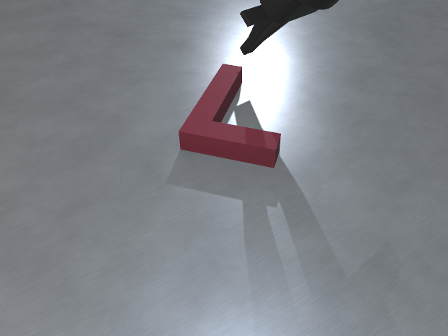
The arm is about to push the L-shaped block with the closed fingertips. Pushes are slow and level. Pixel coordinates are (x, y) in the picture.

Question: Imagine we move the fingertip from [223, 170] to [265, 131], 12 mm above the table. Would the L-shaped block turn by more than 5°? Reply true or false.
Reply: true
